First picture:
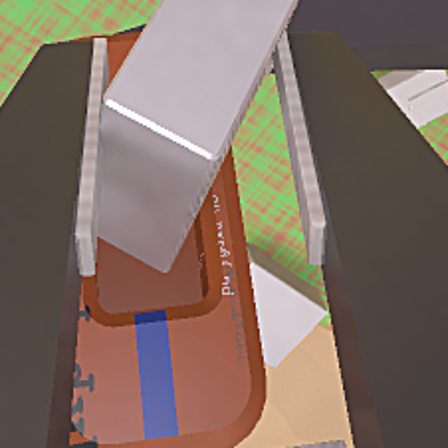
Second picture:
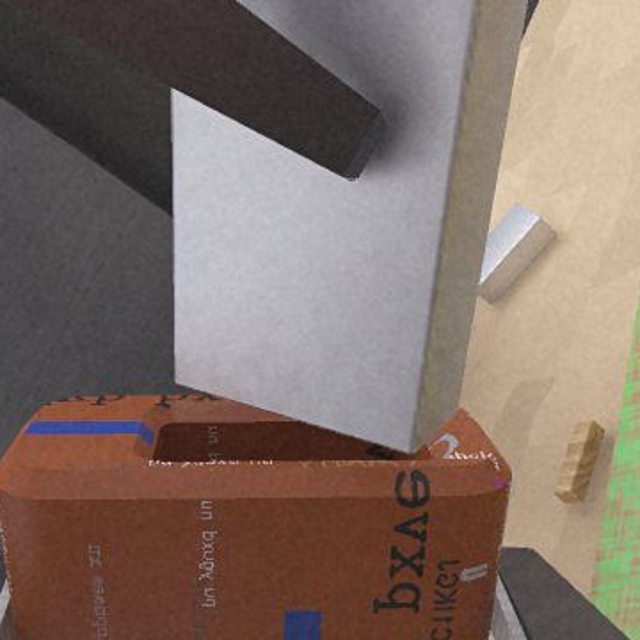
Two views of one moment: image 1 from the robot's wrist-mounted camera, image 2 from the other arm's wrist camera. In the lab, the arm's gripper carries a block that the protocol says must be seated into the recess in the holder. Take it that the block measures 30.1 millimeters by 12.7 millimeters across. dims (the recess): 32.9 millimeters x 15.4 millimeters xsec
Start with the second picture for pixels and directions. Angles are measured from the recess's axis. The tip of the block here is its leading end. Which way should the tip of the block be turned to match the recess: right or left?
Right
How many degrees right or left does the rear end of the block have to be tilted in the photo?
2° left.
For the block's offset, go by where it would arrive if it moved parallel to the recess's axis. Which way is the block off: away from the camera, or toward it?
toward
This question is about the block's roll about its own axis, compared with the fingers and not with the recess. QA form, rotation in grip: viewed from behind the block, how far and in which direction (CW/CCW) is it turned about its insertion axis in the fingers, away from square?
29° CW
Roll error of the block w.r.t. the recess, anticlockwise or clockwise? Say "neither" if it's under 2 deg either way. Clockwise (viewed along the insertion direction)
clockwise
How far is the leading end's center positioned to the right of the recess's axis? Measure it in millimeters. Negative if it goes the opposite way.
2.4
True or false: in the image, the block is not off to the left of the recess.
True
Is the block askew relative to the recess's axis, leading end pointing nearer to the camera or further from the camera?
further
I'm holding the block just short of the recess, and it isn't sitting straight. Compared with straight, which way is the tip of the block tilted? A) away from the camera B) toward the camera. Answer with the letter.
A
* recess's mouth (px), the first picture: (144, 184)
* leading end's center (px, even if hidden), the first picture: (175, 155)
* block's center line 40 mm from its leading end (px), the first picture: (221, 18)
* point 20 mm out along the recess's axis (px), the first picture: (147, 137)
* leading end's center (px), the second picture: (312, 399)
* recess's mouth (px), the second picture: (291, 428)
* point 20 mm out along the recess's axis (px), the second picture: (294, 260)
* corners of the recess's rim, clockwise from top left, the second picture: (160, 407), (414, 406), (440, 452), (148, 455)
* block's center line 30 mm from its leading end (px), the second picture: (334, 110)
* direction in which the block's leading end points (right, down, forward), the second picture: [-0.04, 0.87, 0.49]
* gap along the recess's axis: 5.3 mm
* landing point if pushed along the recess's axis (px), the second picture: (311, 443)
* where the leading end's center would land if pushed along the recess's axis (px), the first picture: (173, 167)
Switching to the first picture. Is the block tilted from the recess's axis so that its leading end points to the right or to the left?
left
